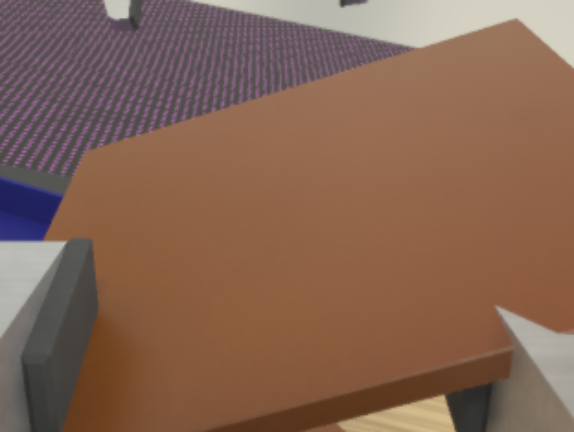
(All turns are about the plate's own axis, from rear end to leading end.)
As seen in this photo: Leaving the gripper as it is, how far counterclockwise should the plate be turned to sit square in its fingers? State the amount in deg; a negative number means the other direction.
-17
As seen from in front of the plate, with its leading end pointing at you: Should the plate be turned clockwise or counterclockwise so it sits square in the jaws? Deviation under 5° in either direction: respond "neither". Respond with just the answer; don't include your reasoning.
counterclockwise
